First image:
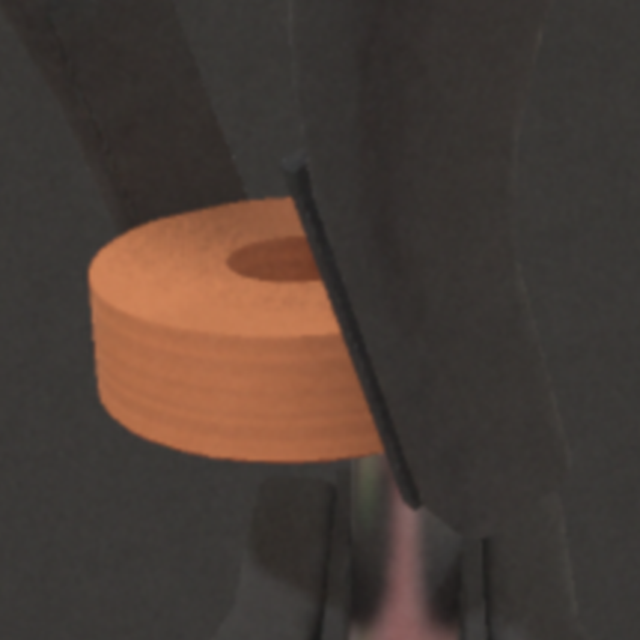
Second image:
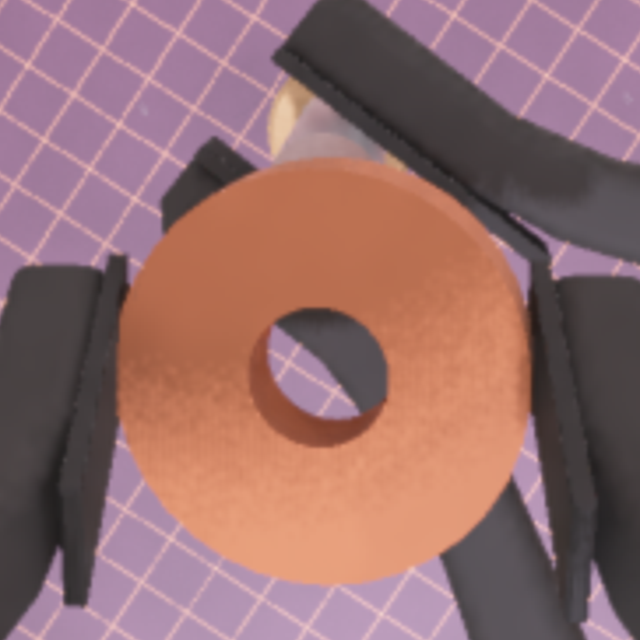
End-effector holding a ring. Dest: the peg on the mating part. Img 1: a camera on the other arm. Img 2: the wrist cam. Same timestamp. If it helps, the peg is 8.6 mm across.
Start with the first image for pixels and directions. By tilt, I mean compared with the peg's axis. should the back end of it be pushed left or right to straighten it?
right
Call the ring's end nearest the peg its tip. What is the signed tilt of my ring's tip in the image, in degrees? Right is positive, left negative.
2°
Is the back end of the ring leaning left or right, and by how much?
Left, 2°
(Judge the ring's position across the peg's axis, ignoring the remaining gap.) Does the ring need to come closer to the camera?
No.
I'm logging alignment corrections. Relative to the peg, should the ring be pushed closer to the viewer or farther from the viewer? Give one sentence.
It should be pushed farther from the viewer.
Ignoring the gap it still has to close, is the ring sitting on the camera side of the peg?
Yes
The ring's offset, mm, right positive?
-7.8 mm
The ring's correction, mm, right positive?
7.8 mm
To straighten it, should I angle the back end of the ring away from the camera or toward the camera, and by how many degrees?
Toward the camera, 5 degrees
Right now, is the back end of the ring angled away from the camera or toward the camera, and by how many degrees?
Away from the camera, 5 degrees
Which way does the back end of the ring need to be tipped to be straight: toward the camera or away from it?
The back end needs to be tipped toward the camera.
